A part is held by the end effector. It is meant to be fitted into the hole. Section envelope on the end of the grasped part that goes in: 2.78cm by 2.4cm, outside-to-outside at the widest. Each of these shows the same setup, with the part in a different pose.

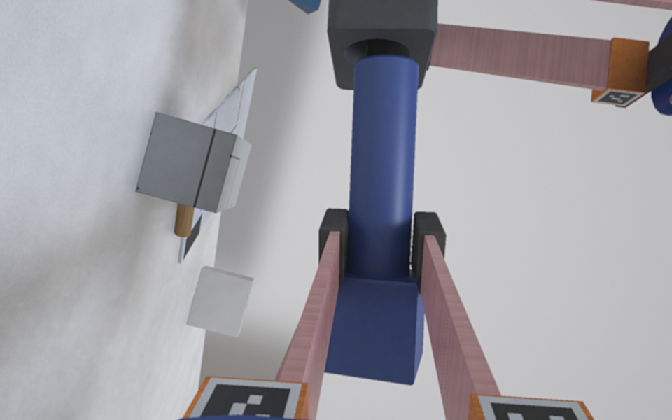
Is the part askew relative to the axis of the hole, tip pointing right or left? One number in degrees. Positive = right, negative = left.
0

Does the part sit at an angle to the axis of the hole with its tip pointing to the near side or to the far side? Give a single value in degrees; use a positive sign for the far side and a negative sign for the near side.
-9
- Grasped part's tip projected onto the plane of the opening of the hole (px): (387, 42)

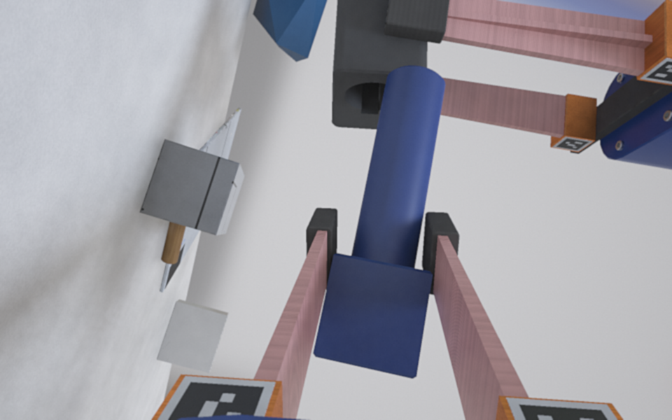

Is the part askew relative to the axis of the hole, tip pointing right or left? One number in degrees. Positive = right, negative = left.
9
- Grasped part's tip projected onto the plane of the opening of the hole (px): (416, 74)

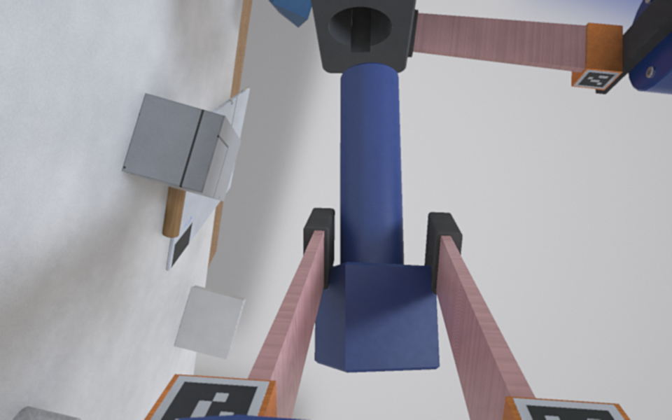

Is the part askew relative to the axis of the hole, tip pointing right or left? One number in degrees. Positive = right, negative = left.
-2

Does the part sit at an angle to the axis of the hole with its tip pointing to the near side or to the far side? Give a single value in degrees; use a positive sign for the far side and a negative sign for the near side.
-1
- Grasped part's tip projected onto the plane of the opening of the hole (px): (370, 34)

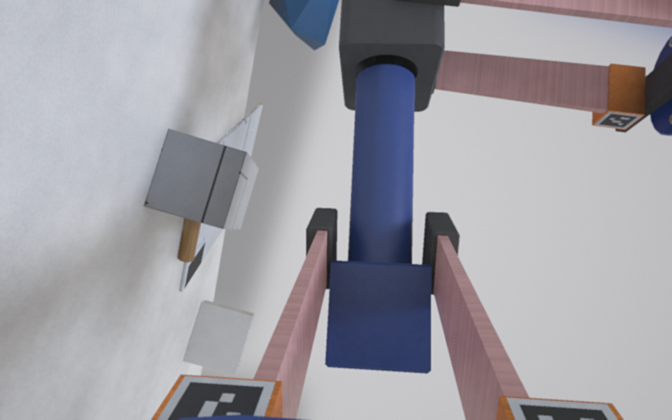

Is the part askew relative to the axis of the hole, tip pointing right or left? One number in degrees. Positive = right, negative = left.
0

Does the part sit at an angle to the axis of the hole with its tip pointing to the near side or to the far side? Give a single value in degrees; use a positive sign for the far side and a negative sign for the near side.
0
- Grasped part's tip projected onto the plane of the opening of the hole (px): (385, 72)

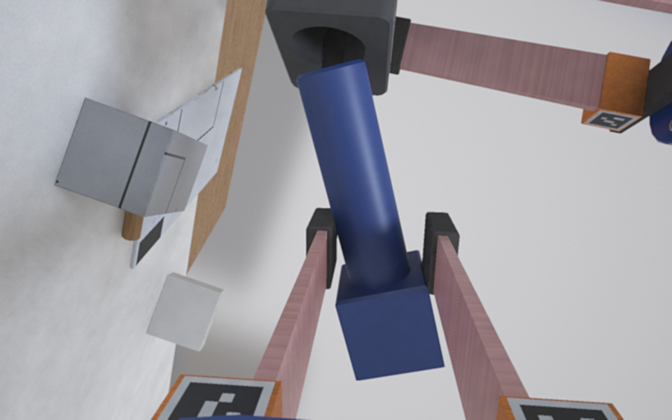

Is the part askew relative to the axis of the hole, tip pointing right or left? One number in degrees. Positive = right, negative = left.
-23

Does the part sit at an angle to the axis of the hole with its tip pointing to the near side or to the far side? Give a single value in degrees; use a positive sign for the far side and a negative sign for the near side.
-26
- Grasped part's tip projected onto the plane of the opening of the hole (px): (332, 46)

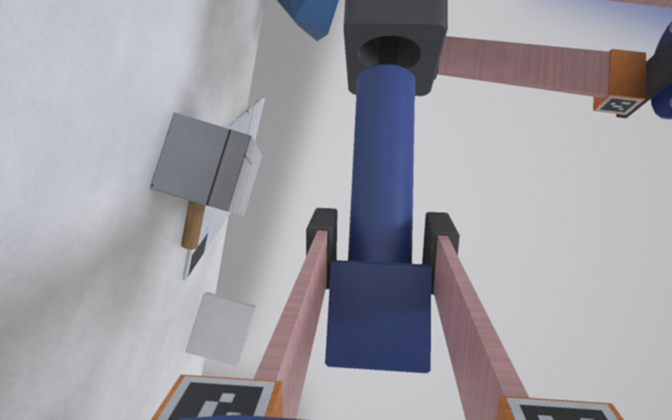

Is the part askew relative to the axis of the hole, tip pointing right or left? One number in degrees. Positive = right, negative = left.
0

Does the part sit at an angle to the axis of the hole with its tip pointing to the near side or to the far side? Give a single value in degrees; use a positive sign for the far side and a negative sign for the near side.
0
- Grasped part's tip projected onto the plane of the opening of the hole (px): (386, 54)

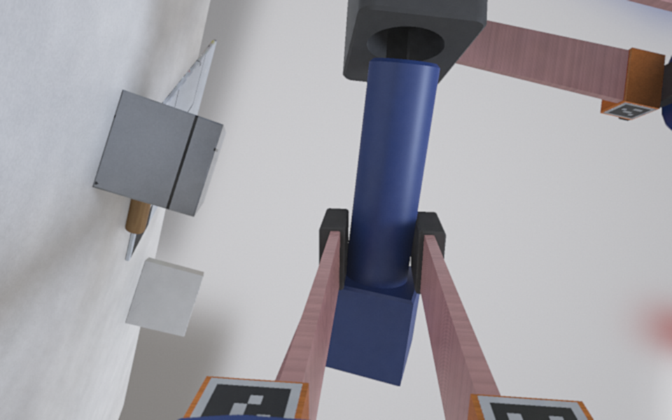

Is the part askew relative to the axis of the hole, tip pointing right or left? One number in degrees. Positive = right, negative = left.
5

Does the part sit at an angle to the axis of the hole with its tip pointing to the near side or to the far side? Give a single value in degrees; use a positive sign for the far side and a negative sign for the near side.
-21
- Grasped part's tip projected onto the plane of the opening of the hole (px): (405, 44)
